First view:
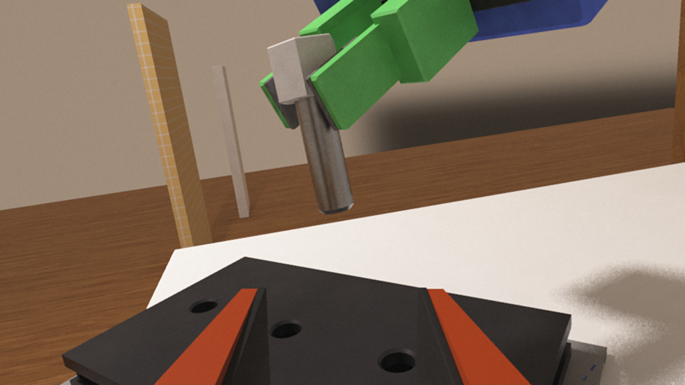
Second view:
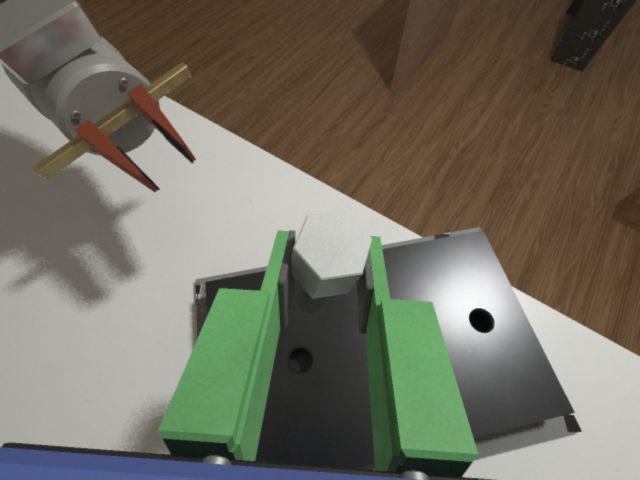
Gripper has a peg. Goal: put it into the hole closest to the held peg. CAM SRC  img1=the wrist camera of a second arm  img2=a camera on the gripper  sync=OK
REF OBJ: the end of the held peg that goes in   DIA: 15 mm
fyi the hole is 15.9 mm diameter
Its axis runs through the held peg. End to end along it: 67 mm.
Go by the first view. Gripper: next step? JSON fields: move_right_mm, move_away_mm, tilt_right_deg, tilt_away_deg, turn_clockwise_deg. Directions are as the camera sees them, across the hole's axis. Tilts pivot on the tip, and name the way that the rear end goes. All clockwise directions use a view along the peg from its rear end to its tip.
{"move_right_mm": 18.5, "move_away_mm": 6.6, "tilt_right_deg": 5, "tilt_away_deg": -7, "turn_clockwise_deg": 0}
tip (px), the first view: (337, 210)
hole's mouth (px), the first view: (397, 359)
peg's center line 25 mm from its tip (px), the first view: (324, 150)
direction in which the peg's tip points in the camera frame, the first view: [0.20, 0.97, 0.14]
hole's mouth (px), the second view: (299, 359)
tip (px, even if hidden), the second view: (309, 300)
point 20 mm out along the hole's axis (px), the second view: (298, 354)
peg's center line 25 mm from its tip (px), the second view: (316, 284)
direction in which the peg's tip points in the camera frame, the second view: [-0.15, 0.45, 0.88]
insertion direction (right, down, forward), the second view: [-0.01, 0.47, 0.88]
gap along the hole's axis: 0.077 m
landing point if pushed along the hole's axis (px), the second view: (311, 333)
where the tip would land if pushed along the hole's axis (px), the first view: (358, 373)
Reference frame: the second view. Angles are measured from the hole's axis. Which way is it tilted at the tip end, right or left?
left
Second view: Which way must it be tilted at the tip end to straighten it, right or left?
right
